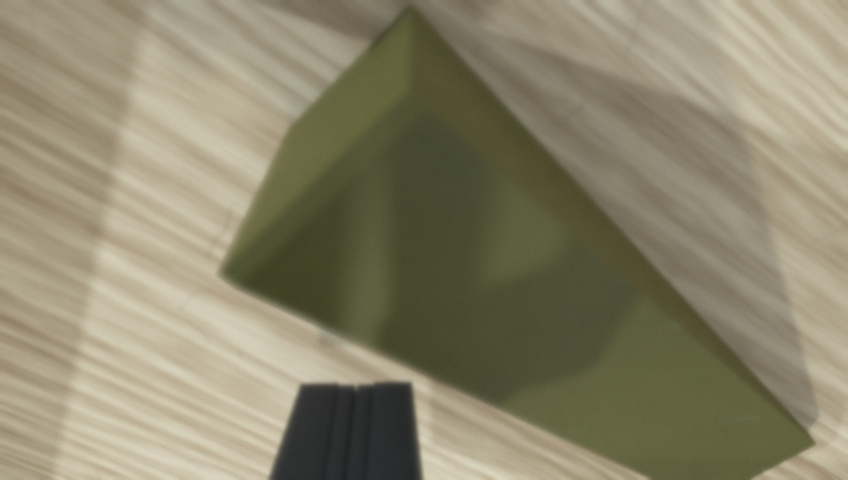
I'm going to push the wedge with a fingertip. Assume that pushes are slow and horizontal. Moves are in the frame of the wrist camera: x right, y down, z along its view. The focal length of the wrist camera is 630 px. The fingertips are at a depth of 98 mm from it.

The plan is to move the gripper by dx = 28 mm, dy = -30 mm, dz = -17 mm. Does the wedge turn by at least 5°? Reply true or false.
true
